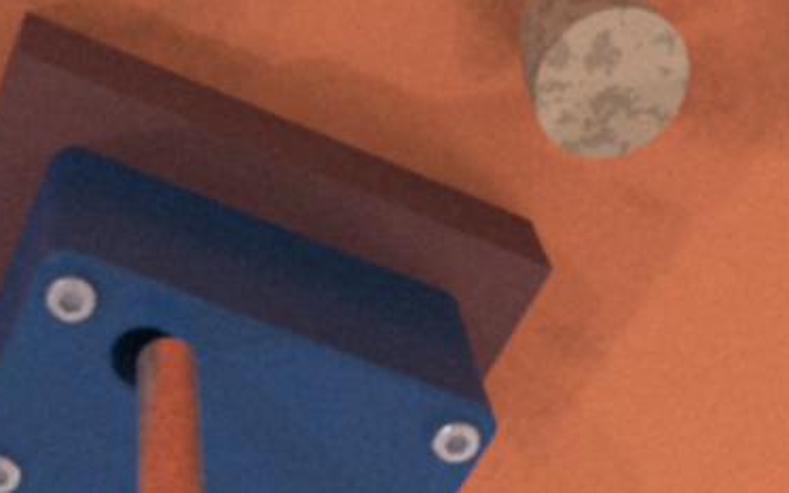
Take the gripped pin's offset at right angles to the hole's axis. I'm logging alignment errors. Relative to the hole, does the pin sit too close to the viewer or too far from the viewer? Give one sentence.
It sits too close to the viewer.

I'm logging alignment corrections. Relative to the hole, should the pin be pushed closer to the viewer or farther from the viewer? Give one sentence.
It should be pushed farther from the viewer.

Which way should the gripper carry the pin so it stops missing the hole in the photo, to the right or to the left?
It should carry it to the left.
